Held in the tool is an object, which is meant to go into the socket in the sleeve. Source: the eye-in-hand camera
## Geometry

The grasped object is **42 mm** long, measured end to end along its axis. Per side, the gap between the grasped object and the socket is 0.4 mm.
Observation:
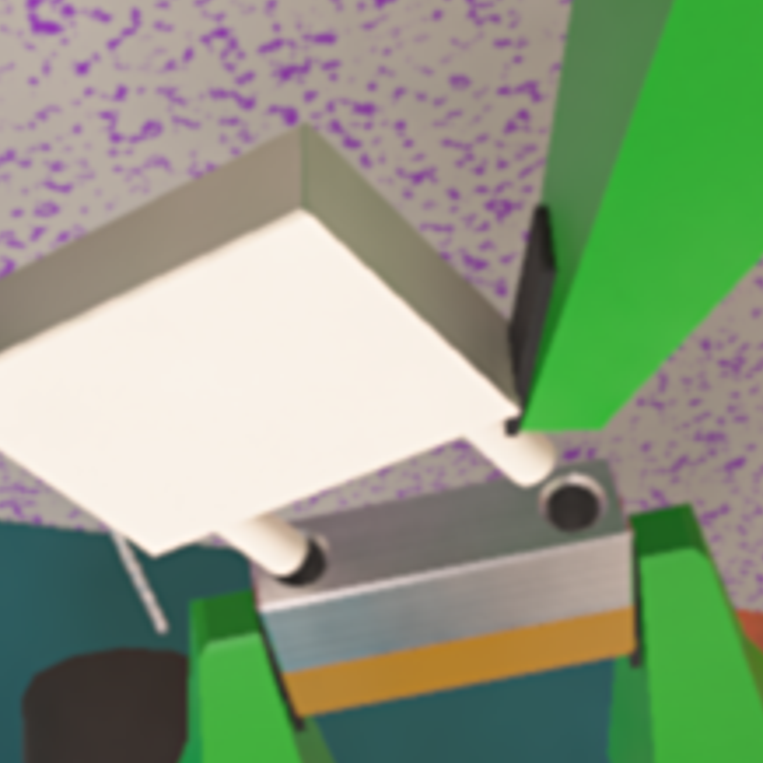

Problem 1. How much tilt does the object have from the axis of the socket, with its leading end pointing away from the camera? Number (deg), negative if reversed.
-6

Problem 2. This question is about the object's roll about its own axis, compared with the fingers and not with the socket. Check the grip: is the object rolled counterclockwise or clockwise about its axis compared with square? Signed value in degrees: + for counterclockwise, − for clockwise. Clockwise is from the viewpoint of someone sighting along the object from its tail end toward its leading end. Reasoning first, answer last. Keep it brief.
Across its leading end, its midline runs from (271, 562) to (557, 456)
Square in the fingers, that would run from (271, 565) to (557, 452)
So it's rolled about 1° clockwise
=> -1

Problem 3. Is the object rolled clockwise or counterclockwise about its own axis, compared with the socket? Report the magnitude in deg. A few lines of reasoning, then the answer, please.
Across its leading end, its midline runs from (271, 562) to (557, 456)
Matched to the socket, that would run from (272, 578) to (555, 439)
So it's rolled about 7° clockwise
=> clockwise, 7°

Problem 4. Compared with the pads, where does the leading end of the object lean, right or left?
right

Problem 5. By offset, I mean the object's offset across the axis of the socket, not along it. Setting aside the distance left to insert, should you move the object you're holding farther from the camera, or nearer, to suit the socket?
Farther

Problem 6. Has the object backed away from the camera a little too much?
No
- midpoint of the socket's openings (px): (434, 531)
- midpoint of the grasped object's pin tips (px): (408, 511)
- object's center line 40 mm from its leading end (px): (123, 280)
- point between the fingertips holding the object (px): (223, 408)
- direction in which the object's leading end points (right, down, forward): [0.61, 0.47, 0.64]
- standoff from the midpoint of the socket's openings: 7.4 mm
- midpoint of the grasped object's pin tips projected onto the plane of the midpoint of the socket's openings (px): (416, 551)
